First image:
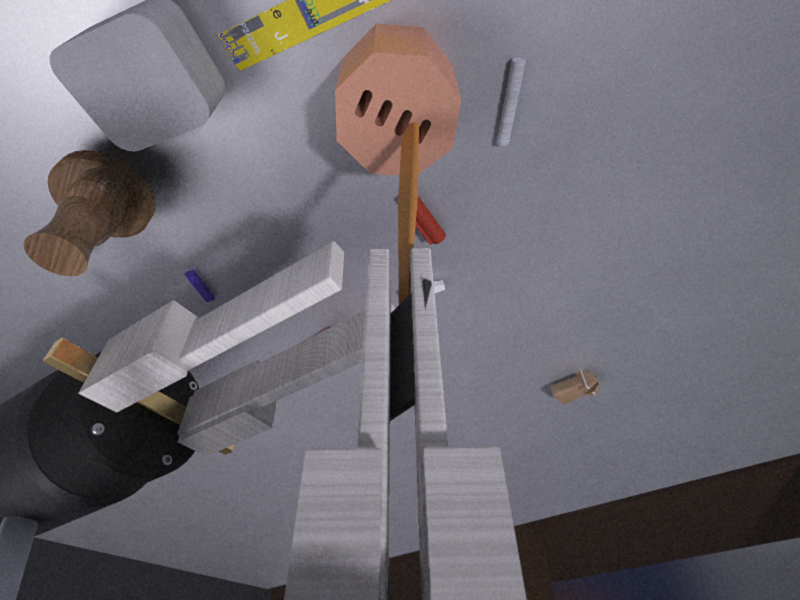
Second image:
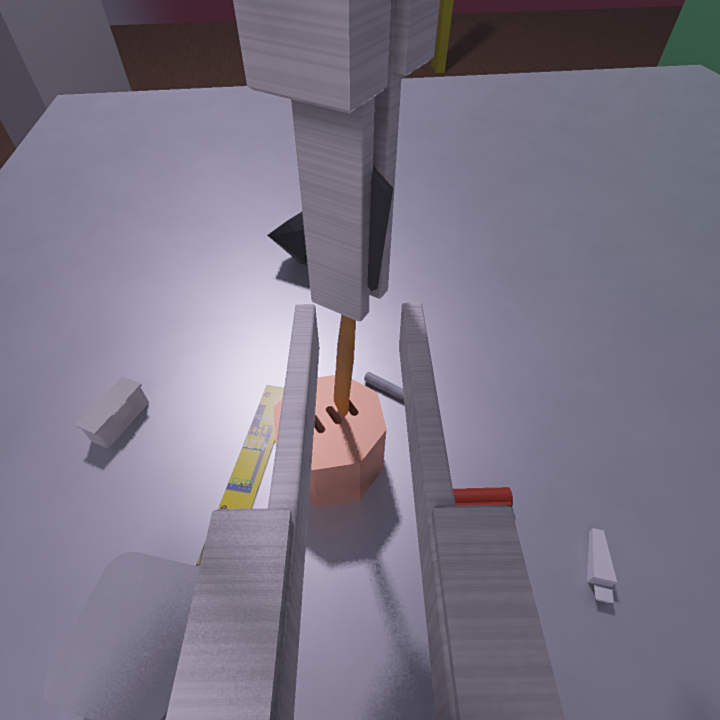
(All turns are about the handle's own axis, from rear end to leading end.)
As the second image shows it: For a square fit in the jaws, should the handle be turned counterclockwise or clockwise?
counterclockwise
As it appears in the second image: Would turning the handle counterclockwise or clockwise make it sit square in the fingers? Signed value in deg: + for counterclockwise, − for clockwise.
31
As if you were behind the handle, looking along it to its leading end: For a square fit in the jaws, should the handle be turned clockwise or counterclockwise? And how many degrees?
counterclockwise, 31°
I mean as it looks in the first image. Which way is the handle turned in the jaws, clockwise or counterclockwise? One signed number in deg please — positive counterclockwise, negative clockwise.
-31
